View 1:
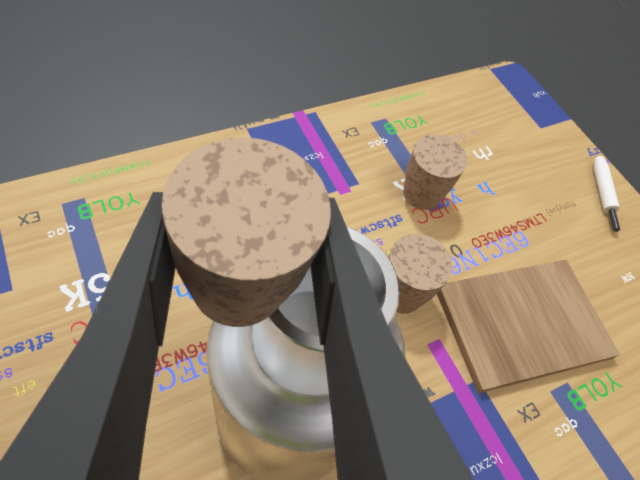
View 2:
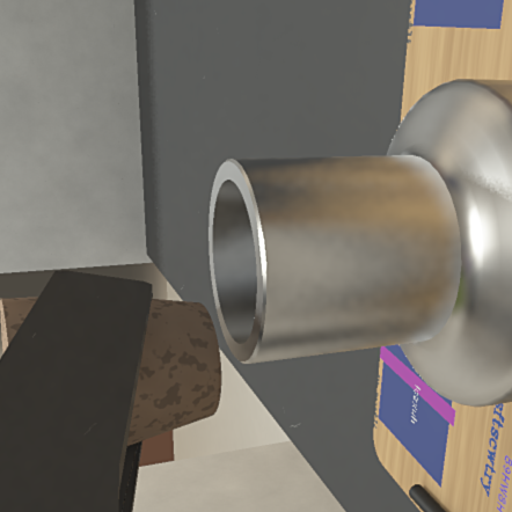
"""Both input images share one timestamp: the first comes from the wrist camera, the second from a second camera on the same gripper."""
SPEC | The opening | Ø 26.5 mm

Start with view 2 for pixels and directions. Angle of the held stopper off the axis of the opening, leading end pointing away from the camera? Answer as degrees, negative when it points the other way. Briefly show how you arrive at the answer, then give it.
If it were straight, the held stopper would be seen about 78° from end-on
It's seen about 74° from end-on
Its tail end leans 78 - 74 = 4° towards the camera, so its leading end points away from the camera
Answer: 4
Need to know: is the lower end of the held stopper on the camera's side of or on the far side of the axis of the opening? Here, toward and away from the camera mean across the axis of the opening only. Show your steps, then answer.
View 2: leading end at [203, 359], opening at [232, 262]
View 1: leading end at [238, 282], opening at [328, 282]
Let g be the gap along the axis, d the offset away from view 2's camera, and s the offset downward in view 2
s ≈ 15.7 mm
In view 2 it looks 6.5 mm out along the axis: 0.97 g + 0.25 d - 0.02 s = 6.5
In view 1 it looks -18.5 mm across the axis (right is positive): -0.9 d - 0.43 s = -18.5
Solving: g = 3.7 mm, d = 13.1 mm
Answer: Far side
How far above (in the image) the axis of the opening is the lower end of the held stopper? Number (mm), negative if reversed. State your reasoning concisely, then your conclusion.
Leading end at [203, 359], opening at [232, 262]
Gap along the axis ≈ 3.6 mm
Pushed straight in, it lands at [222, 356]
Its miss has a component of 92.6 px down in the image
Scale that way ≈ 5.89 px/mm
Offset = 92.6 / 5.89 = 15.7 mm
Answer: -15.7
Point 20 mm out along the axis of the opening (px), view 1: [343, 235]
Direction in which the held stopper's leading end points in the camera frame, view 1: [-0.19, 0.47, 0.86]
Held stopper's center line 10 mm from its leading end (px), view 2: [146, 366]
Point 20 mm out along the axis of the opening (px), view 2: [104, 271]
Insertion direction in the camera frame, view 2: [0.93, -0.09, 0.37]
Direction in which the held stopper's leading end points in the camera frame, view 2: [0.89, -0.08, 0.44]
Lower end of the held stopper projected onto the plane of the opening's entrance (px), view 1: [238, 289]
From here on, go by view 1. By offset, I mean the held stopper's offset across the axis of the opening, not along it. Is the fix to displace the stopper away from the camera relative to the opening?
Yes
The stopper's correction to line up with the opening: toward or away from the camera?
Away
